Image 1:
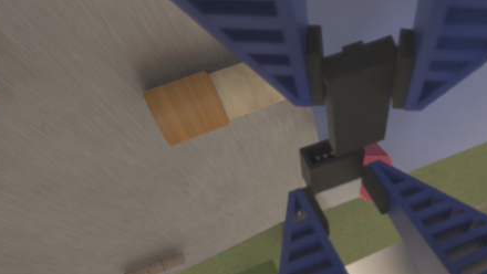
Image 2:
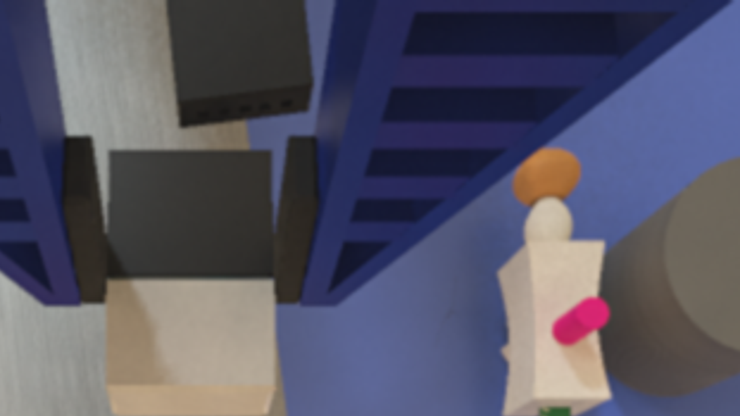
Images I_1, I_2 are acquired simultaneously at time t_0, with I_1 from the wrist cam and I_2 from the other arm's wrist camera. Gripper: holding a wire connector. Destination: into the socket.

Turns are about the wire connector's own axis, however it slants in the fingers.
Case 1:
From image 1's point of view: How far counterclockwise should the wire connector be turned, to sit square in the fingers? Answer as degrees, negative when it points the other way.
-24.0

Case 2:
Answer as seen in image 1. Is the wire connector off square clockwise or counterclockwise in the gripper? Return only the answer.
Counterclockwise
